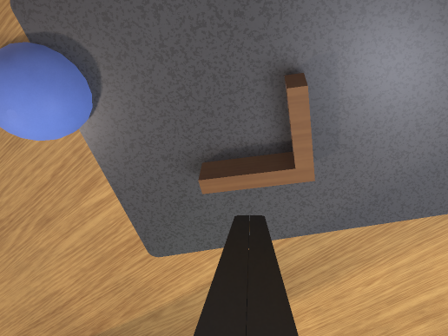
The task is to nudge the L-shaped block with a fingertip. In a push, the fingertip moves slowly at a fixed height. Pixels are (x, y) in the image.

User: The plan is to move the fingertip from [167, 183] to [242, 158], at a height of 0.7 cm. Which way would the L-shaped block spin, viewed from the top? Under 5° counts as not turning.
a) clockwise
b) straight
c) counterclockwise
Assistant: b

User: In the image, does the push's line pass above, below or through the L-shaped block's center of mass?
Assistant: Through it

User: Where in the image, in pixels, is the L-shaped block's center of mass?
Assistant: [274, 151]

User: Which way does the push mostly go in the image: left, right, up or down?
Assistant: right
